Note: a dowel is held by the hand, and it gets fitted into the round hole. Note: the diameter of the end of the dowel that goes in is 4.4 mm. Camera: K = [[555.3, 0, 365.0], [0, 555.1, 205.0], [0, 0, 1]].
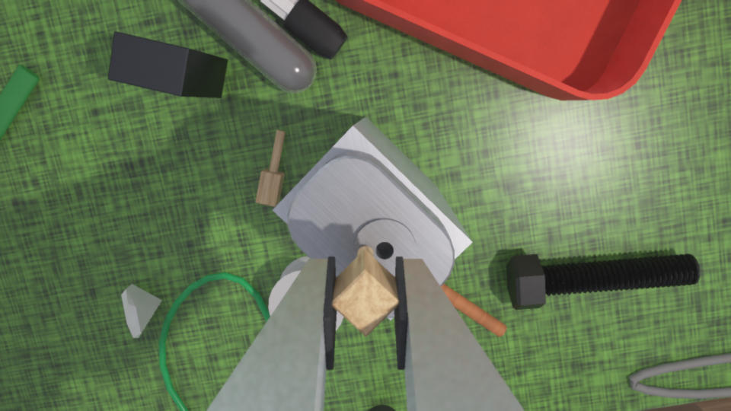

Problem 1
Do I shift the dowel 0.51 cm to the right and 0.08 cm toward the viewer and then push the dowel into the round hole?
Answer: Yes. It's already straight, so go ahead.
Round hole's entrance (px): [384, 250]
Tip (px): [365, 253]
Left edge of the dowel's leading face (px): [357, 253]
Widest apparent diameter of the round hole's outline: 18 px
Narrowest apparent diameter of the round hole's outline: 17 px
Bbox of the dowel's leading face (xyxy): [357, 246, 373, 261]
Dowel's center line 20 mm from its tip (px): [365, 276]
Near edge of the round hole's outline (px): [385, 241]
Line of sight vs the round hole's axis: 15.0 degrees
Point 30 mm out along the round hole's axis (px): [384, 286]
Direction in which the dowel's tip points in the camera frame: [0.00, -0.18, 0.98]
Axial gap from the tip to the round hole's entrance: 0.14 cm
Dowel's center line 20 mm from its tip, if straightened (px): [362, 276]
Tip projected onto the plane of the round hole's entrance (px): [365, 252]
